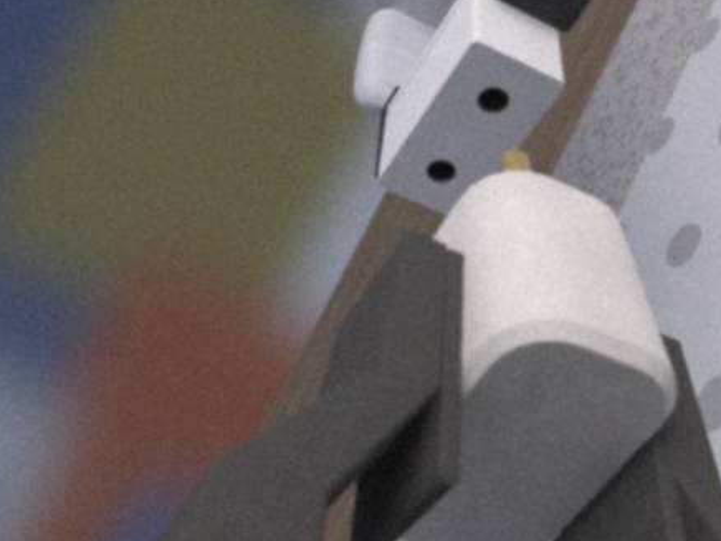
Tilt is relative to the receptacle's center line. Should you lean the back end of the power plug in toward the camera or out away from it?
away
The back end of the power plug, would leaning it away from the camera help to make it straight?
Yes
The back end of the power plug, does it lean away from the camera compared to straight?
No
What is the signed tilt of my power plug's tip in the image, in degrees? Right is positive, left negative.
-4.6°
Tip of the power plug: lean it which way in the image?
Right
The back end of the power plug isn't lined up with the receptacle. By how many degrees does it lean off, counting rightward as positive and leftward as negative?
+4.6°
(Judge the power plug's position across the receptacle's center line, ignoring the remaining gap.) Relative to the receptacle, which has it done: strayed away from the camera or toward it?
toward
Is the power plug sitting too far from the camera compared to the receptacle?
No
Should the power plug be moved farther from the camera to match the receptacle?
Yes
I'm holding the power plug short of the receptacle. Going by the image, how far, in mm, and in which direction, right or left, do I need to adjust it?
2.8 mm, left
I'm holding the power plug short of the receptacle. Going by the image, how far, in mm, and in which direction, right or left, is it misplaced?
2.8 mm, right
